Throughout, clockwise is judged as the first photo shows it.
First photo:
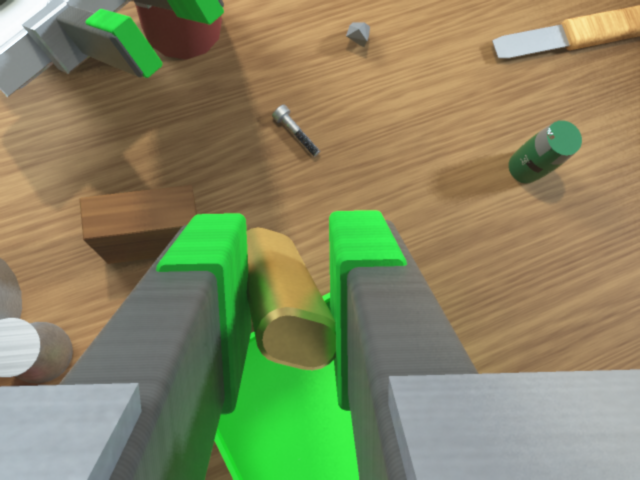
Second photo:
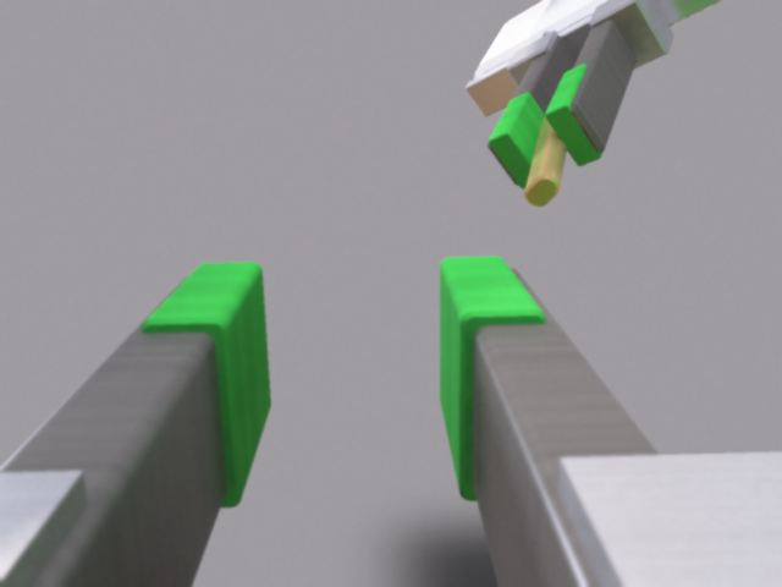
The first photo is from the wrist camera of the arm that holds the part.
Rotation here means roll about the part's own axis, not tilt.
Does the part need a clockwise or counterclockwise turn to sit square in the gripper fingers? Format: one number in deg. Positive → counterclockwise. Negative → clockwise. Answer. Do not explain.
21
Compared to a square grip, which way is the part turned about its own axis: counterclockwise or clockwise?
clockwise
